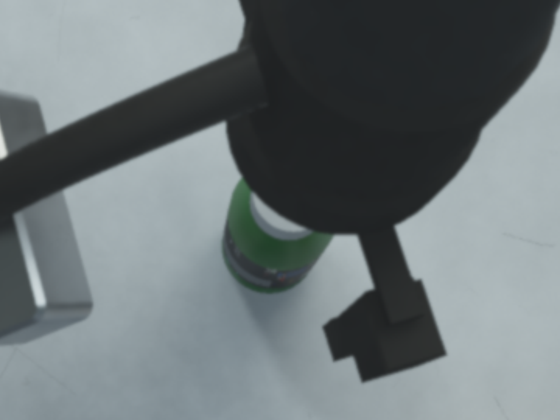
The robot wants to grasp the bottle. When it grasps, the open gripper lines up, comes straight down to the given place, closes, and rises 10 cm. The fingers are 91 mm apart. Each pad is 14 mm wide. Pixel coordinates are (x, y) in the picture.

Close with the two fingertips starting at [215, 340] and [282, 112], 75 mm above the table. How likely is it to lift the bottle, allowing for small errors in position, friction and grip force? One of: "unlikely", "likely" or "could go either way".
could go either way
